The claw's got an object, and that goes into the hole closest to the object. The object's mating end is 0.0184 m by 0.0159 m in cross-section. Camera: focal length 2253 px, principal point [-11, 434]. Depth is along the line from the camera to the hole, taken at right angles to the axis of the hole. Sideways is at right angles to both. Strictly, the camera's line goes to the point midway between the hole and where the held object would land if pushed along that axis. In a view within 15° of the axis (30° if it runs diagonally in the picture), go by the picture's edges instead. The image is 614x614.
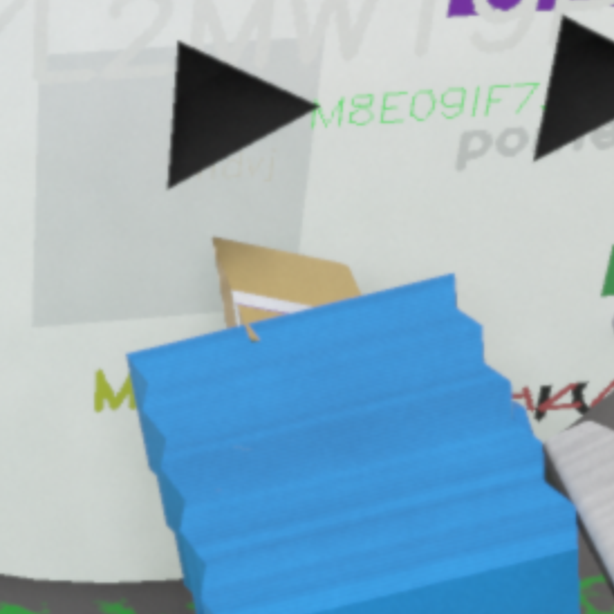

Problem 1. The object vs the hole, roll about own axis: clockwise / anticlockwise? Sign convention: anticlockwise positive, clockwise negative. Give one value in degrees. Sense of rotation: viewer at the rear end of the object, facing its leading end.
12

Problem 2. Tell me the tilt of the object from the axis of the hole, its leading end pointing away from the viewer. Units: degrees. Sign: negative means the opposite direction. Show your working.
If it were straight, the object would be seen about 40° from end-on
It's seen about 39° from end-on
Its rear end leans 40 - 39 = 1° toward the viewer, so its leading end points away from the viewer
Answer: 1

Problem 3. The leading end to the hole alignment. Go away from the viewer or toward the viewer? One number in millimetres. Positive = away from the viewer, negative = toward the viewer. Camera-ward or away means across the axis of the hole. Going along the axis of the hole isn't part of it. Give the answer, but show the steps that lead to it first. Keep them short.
Leading end at [262, 282], hole at [222, 113]
Gap along the axis ≈ 25.0 mm
Pushed straight in, it lands at [217, 168]
Its miss has a component of 49.3 px away from the viewer
Scale that way ≈ 6.27 px/mm
Offset = 49.3 / 6.27 = 7.9 mm
Answer: -7.9
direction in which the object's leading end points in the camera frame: [-0.14, -0.63, 0.76]
